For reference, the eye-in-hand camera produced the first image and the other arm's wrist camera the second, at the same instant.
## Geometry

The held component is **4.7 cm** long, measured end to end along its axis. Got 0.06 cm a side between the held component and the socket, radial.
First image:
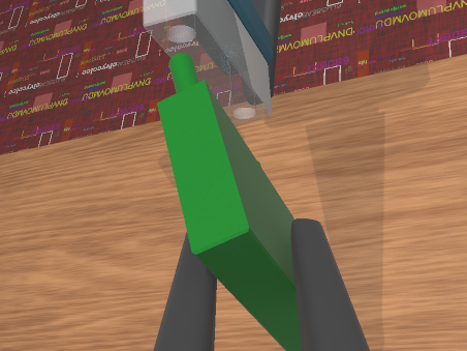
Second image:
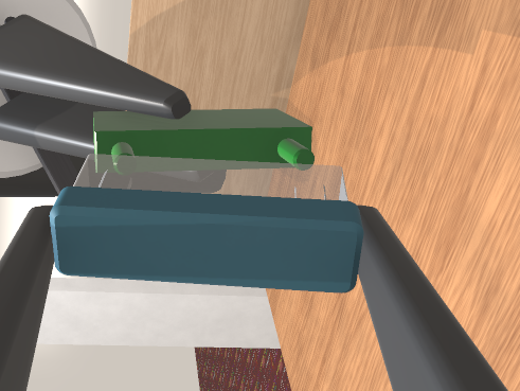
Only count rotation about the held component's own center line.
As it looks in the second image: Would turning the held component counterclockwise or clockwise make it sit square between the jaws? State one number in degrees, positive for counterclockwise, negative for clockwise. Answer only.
23.4
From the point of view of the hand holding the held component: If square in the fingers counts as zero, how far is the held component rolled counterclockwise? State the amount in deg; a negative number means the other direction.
23.4
